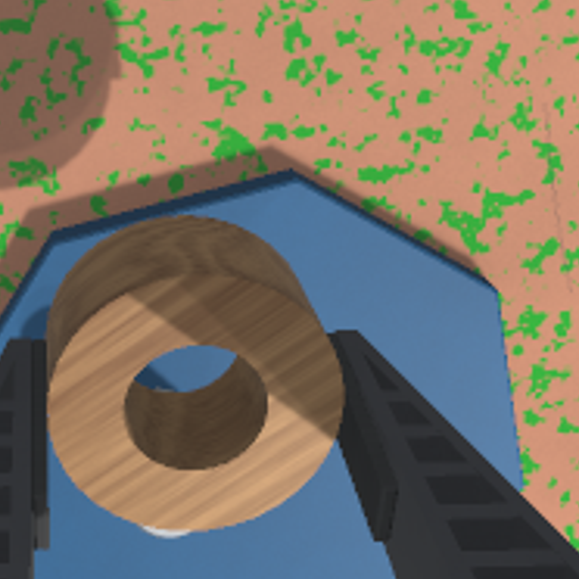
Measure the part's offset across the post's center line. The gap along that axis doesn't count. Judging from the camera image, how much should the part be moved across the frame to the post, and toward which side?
7 mm toward the left
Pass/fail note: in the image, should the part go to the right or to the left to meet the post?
To the left
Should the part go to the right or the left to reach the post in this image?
The left
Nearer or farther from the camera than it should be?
nearer
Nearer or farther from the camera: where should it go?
farther
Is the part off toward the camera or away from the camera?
toward the camera
